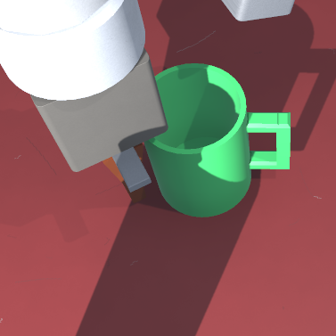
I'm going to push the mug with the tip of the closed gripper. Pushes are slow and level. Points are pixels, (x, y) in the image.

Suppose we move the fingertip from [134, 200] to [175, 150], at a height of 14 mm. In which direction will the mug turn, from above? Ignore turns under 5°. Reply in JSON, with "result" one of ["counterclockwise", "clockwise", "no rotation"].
{"result": "clockwise"}
